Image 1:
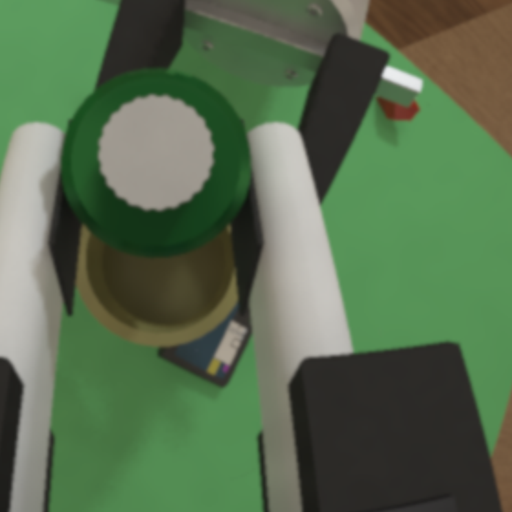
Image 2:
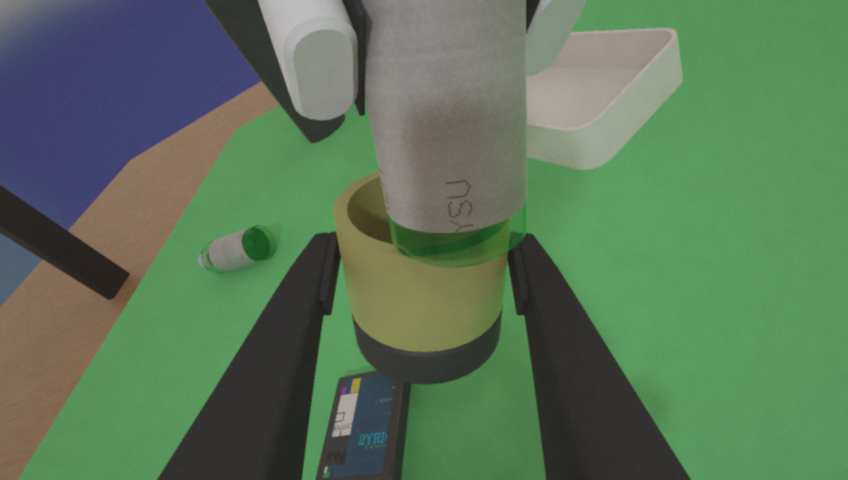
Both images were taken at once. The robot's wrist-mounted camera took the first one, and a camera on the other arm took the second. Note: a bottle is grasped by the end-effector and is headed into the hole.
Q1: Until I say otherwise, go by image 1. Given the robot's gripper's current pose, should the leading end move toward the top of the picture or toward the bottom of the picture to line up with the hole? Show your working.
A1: Leading end at (156, 181), hole at (159, 259)
Gap along the axis ≈ 1.8 mm
Pushed straight in, it lands at (156, 183)
Its miss has a component of 76.1 px toward the top of the picture
Scale that way ≈ 3.78 px/mm
Offset = 76.1 / 3.78 = 20.1 mm
Final answer: Down
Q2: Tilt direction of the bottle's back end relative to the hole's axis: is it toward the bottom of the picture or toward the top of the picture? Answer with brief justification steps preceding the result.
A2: Leading end at (156, 181)
50 mm back along its center line: (156, 166)
If it were straight, that would be at (142, 131)
The difference has a component of 34.9 px toward the bottom of the picture
At about 5.66 px/mm, that's 34.9 / 5.66 = 6.2 mm
Its back end leans asin(6.2 / 50) = 7° that way, so its leading end points toward the top of the picture
Final answer: Down
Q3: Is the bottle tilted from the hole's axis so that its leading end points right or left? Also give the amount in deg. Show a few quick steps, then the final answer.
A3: Leading end at (156, 181)
50 mm back along its center line: (156, 166)
If it were straight, that would be at (142, 131)
The difference has a component of 13.4 px right
At about 5.82 px/mm, that's 13.4 / 5.82 = 2.3 mm
Its back end leans asin(2.3 / 50) = 3° that way, so its leading end points left
Final answer: 3° left
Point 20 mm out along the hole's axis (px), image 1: (156, 255)
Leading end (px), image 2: (459, 235)
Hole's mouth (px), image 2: (422, 201)
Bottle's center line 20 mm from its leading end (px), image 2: (450, 149)
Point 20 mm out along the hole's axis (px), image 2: (419, 128)
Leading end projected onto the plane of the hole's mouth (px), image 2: (459, 242)
